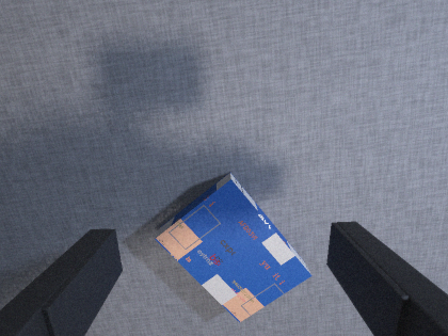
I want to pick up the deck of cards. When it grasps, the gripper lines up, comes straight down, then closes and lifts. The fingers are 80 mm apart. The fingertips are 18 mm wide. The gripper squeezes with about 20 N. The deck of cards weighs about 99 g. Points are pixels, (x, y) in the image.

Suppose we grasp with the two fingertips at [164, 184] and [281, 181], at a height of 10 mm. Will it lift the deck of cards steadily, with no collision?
No.
